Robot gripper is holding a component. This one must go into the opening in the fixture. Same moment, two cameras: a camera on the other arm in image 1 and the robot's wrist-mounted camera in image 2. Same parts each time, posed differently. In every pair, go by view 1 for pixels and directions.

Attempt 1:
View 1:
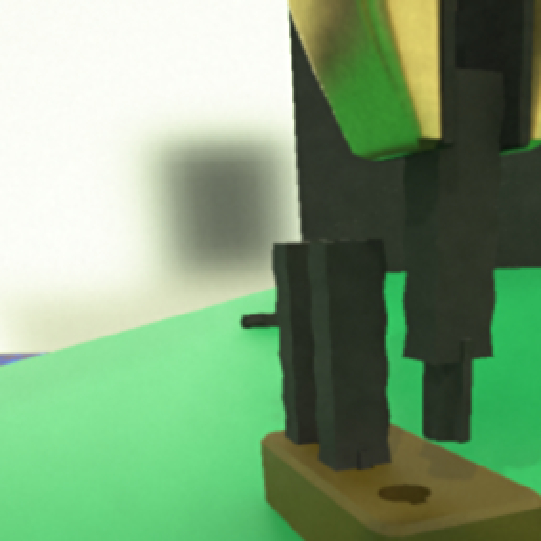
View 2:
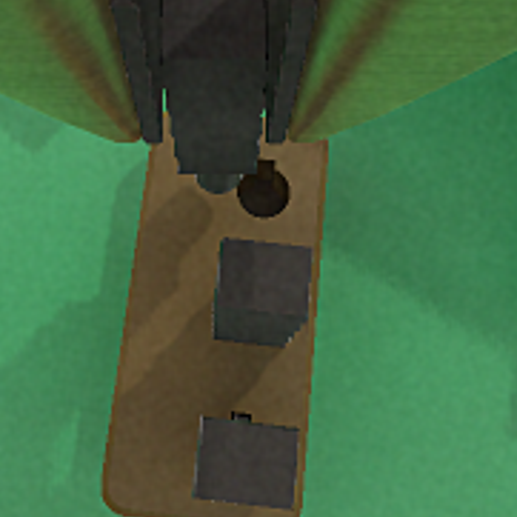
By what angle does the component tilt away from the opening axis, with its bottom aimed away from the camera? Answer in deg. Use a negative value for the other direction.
0

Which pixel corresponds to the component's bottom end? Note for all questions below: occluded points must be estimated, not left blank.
x=445, y=435

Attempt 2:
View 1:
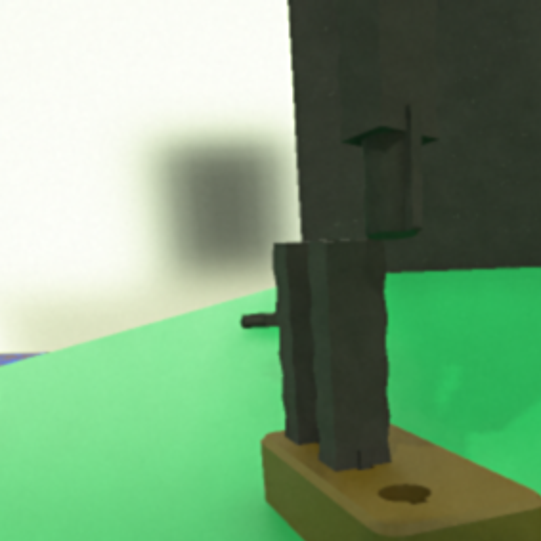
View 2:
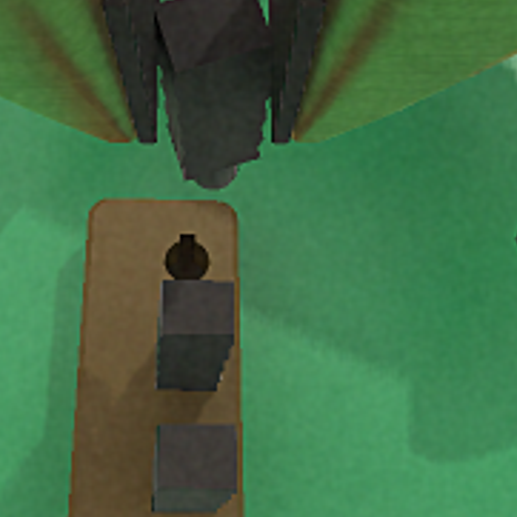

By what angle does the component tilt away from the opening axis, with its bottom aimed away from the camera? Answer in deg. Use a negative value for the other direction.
-10

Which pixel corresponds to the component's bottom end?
x=392, y=235

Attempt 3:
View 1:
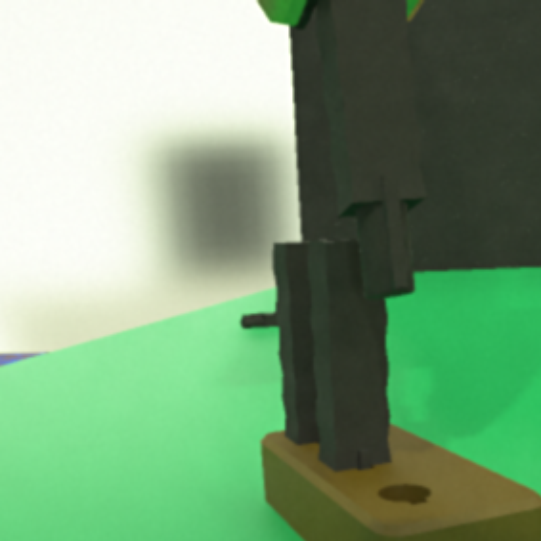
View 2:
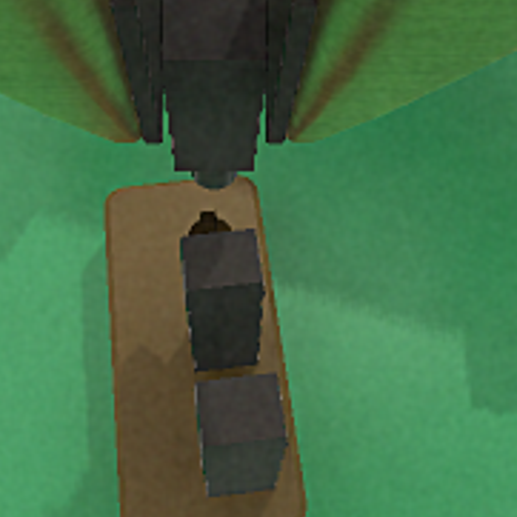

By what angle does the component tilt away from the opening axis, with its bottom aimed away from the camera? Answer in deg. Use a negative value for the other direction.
-11

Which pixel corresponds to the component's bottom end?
x=390, y=295

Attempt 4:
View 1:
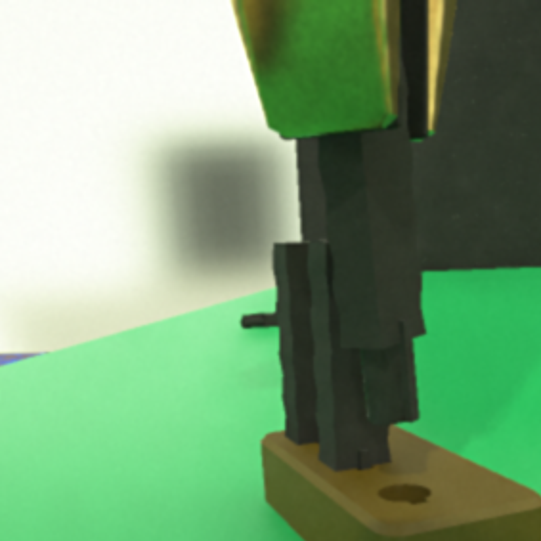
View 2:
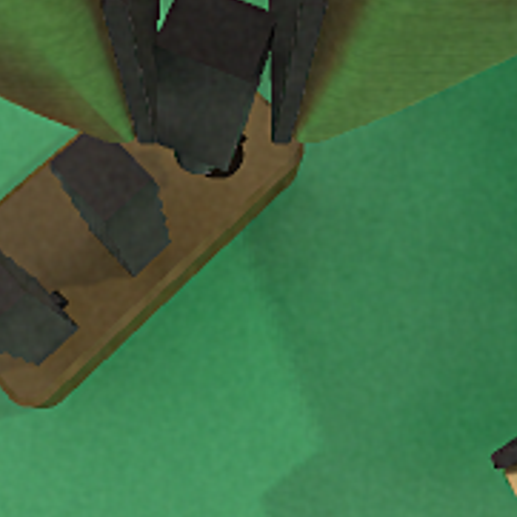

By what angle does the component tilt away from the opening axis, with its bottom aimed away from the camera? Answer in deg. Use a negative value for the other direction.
2

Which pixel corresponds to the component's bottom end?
x=391, y=418
